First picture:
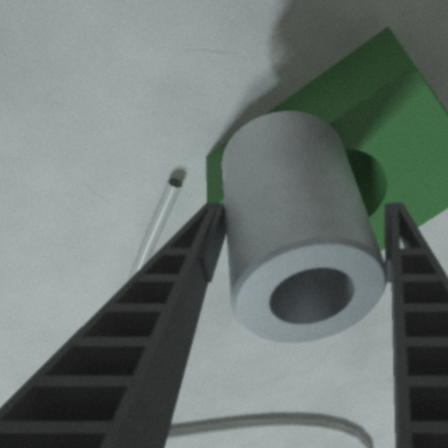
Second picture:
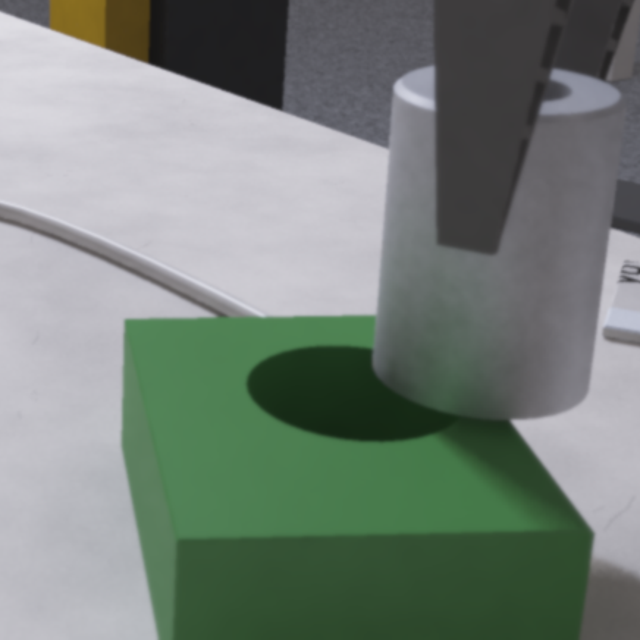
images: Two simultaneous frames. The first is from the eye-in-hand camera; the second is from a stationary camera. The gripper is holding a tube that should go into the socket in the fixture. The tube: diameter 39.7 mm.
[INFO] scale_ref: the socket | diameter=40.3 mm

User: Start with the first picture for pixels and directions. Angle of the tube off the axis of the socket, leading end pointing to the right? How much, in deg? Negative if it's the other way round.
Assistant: 0.0

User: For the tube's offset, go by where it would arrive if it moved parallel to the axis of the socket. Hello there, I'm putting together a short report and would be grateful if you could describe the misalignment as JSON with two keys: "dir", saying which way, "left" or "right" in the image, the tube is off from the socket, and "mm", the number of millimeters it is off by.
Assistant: {"dir": "left", "mm": 13.5}

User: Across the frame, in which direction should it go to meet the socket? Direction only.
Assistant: right

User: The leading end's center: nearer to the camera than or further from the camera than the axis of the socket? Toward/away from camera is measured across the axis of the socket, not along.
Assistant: nearer

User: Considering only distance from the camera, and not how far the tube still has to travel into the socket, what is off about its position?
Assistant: It is too close to the camera

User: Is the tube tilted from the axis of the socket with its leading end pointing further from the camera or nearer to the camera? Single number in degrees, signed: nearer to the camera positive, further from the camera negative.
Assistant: 0.4
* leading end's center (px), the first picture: (284, 161)
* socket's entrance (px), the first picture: (333, 193)
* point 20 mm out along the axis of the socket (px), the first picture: (345, 232)
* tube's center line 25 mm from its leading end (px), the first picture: (295, 213)
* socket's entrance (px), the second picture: (354, 390)
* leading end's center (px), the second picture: (478, 371)
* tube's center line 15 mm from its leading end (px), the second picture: (486, 298)
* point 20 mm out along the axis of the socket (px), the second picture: (362, 292)
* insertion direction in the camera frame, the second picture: [-0.01, 0.95, 0.32]
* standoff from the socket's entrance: 1.9 mm
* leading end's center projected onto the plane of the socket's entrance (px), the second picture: (477, 380)
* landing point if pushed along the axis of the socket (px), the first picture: (283, 158)

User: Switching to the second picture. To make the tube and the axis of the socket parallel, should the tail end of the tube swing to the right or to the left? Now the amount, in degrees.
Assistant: 0.4 deg right
